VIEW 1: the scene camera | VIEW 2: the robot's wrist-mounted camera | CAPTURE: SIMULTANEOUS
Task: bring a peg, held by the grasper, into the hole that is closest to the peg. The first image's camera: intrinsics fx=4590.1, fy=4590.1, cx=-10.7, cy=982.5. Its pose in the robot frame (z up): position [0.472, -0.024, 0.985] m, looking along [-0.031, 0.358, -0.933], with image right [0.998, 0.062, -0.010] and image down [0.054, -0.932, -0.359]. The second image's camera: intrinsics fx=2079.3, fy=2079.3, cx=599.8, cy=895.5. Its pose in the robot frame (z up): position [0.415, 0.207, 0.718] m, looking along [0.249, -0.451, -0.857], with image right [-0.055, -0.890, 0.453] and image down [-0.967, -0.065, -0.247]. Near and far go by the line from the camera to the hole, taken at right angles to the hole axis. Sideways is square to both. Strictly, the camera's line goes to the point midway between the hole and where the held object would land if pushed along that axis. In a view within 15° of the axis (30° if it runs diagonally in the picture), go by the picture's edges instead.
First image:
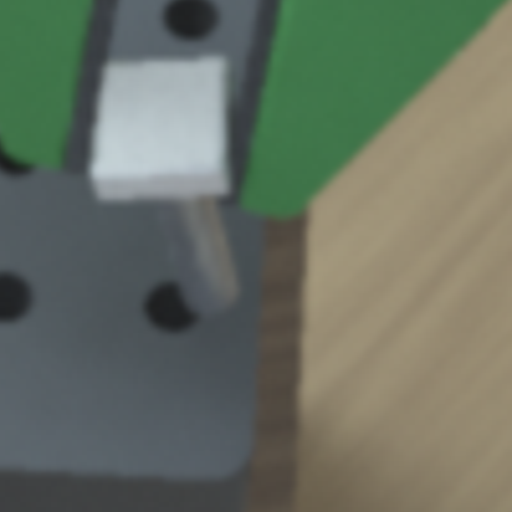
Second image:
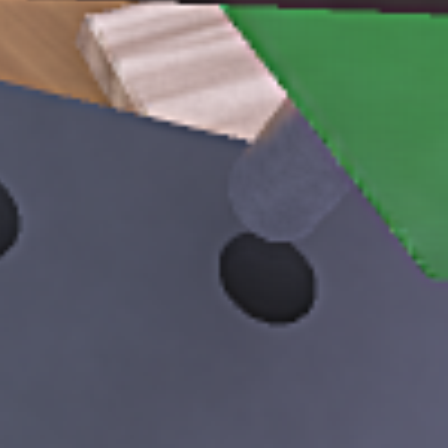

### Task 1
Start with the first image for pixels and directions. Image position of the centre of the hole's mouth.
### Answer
(173, 306)

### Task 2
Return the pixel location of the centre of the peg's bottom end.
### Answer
(210, 293)

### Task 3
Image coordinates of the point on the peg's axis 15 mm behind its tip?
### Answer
(185, 204)

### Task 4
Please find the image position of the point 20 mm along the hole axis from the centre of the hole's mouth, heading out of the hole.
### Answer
(179, 188)

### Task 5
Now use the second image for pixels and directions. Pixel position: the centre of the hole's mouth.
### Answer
(268, 277)

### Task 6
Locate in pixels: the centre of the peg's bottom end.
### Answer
(273, 198)

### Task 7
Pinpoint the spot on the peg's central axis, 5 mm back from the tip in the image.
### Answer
(305, 159)

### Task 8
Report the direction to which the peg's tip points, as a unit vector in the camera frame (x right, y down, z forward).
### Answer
[-0.45, 0.07, 0.89]

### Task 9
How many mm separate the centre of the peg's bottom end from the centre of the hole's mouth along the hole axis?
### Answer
2 mm

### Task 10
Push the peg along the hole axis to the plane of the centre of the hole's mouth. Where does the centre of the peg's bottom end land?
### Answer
(260, 219)

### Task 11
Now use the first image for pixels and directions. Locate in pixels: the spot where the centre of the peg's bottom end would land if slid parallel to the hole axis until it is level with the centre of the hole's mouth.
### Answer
(210, 304)

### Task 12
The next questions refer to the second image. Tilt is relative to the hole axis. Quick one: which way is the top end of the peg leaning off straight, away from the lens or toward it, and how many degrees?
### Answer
Toward the lens, 9°

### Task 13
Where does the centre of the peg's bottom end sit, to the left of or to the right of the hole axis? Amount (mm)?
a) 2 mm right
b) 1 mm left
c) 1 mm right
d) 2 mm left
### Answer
d

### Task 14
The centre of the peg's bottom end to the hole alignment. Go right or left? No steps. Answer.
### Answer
Right

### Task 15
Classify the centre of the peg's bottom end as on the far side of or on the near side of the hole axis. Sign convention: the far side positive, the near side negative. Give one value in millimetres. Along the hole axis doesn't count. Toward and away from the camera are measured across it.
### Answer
3

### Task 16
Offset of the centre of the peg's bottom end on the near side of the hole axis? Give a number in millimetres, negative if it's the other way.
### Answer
-3

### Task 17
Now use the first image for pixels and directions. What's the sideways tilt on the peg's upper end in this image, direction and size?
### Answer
Left, 10°

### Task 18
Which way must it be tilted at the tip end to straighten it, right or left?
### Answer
left
